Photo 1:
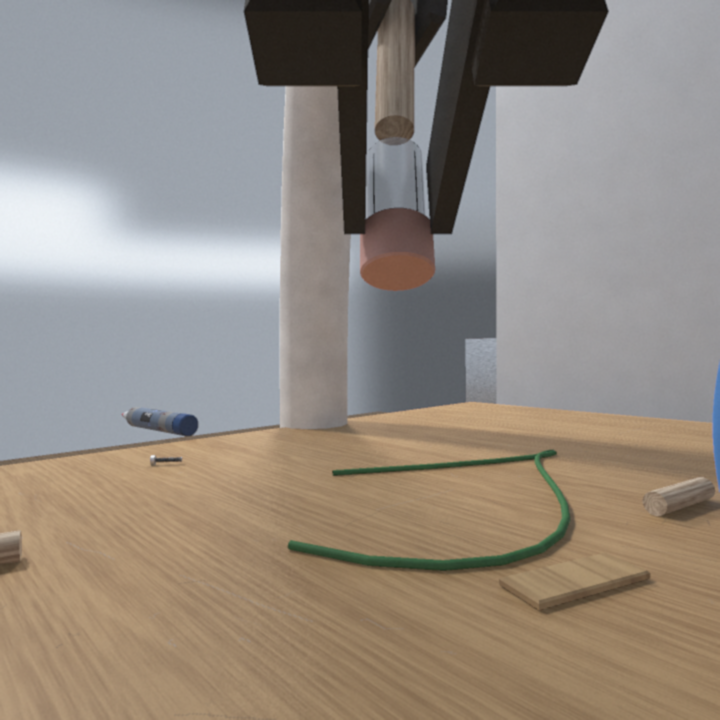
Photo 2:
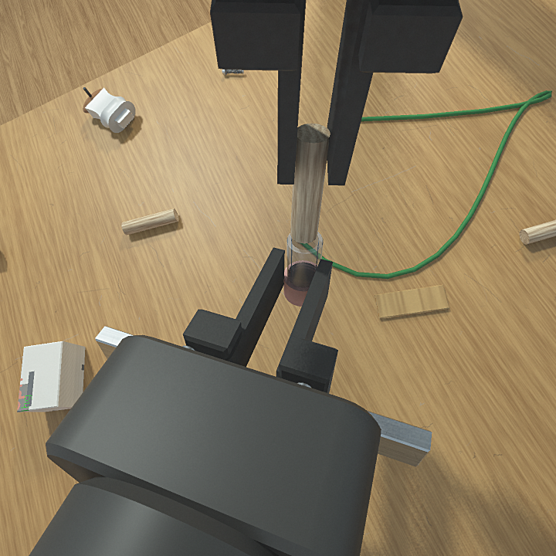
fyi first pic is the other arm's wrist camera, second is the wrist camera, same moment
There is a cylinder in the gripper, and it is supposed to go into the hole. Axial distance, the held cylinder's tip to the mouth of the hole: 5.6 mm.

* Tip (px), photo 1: (394, 130)
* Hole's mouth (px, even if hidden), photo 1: (394, 156)
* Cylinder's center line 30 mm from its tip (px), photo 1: (395, 39)
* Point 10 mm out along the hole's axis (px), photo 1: (393, 124)
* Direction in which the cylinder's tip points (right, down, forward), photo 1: [-0.04, 0.94, -0.33]
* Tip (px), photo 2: (303, 233)
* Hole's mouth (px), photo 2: (305, 239)
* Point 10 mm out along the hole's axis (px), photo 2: (306, 219)
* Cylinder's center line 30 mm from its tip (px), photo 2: (310, 162)
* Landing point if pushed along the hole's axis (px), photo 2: (303, 244)
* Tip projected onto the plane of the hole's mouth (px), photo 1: (395, 149)

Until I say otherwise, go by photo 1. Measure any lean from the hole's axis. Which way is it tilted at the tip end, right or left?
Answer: left

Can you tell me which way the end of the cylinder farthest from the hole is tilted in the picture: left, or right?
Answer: Right

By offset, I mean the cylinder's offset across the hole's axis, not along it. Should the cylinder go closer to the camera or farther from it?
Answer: Farther

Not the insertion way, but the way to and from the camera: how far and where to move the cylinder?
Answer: 2.4 mm farther from the camera
